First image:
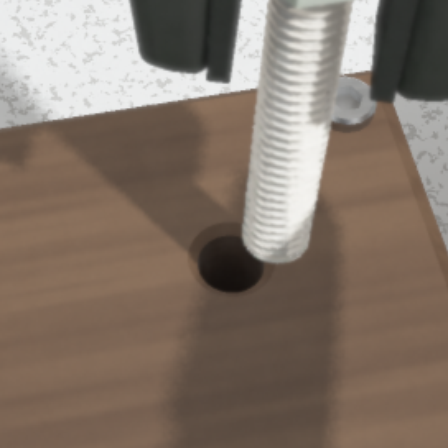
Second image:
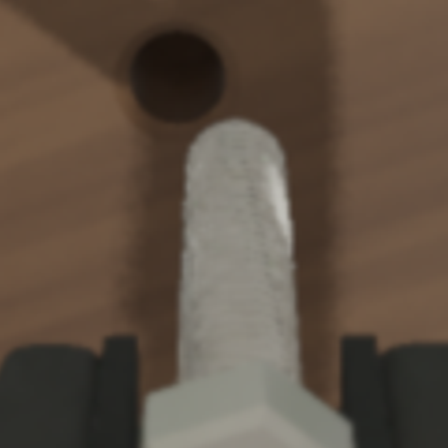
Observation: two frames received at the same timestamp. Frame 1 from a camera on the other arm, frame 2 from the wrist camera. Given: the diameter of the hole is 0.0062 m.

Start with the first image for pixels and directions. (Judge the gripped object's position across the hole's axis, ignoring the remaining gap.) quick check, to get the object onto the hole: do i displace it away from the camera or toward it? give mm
away from the camera, 2 mm

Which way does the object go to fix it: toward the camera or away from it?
Away from the camera, 2 mm.

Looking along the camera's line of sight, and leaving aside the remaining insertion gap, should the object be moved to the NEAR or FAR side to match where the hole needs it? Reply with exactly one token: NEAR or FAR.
FAR

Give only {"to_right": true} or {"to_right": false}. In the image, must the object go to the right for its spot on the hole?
{"to_right": false}

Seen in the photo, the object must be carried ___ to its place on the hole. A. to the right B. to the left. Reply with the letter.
B

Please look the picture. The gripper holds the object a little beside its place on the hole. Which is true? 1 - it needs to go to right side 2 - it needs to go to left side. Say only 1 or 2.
2
